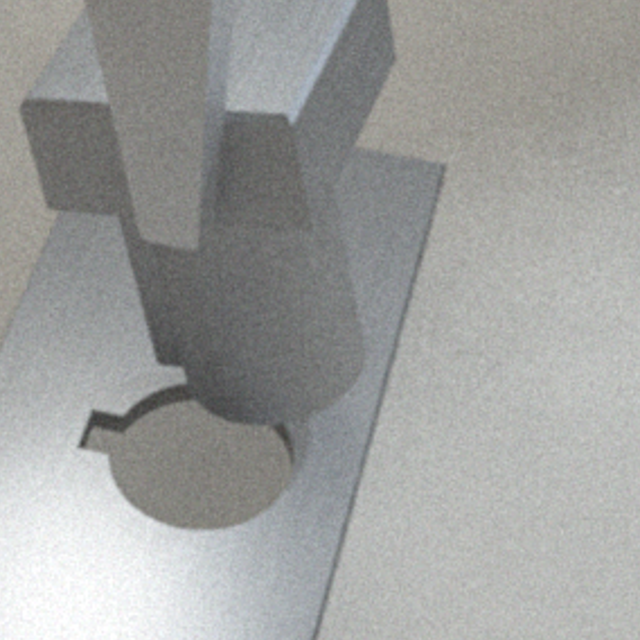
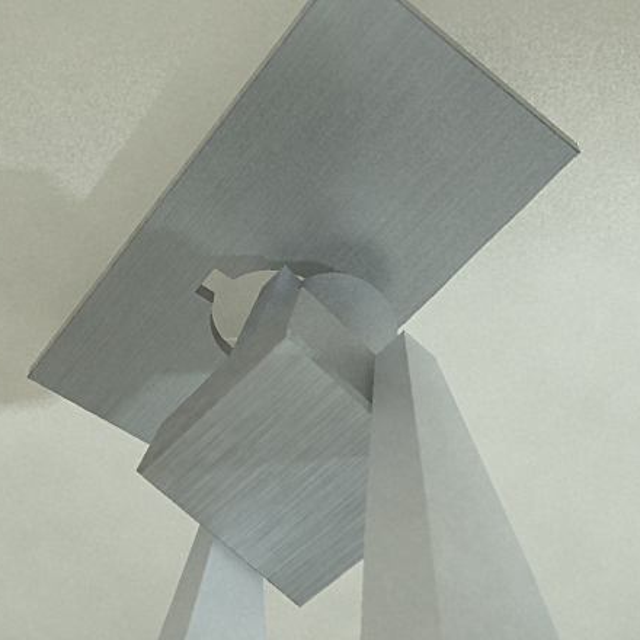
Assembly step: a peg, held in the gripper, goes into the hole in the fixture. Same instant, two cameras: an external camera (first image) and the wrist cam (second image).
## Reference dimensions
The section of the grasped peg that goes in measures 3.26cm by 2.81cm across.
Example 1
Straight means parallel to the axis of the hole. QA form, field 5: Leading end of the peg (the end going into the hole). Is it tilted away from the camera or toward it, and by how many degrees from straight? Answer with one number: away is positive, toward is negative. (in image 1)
-8°

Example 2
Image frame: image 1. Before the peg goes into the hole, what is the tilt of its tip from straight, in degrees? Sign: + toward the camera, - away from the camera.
+8°

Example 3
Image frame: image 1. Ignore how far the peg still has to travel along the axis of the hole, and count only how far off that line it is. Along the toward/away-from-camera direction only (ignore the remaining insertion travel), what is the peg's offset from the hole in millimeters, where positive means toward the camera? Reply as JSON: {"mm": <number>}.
{"mm": -10.4}

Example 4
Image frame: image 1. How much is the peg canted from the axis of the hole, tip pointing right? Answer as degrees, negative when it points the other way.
+11

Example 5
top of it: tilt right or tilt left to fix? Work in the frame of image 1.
right

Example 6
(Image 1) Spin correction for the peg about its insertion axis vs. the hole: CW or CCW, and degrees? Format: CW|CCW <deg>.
CCW 4

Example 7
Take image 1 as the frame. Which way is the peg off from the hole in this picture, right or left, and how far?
Right, 11.1 mm

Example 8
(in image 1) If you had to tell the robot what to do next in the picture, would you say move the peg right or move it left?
I'd say move it left.

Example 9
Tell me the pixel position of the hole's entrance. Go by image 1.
(200, 454)

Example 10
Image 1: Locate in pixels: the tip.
(275, 361)

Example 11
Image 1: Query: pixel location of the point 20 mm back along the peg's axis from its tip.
(253, 263)

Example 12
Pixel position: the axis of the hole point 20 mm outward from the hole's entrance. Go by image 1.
(201, 371)

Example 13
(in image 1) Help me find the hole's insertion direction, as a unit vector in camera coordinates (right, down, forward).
[0.03, 0.68, 0.73]

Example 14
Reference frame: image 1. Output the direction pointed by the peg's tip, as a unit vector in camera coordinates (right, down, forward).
[0.21, 0.77, 0.61]

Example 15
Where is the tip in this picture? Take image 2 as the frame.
(334, 332)

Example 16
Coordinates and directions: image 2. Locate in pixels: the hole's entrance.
(271, 323)

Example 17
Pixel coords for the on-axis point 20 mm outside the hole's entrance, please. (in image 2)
(268, 375)

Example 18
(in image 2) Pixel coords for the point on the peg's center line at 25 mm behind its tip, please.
(320, 382)

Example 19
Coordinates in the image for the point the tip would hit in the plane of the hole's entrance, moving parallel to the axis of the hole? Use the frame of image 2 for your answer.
(334, 306)

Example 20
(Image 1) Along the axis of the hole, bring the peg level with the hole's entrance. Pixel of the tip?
(273, 404)

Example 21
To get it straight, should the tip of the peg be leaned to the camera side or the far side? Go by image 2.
Lean it 12° to the camera side.

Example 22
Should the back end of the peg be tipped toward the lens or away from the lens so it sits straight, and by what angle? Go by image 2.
Away from the lens, 12°
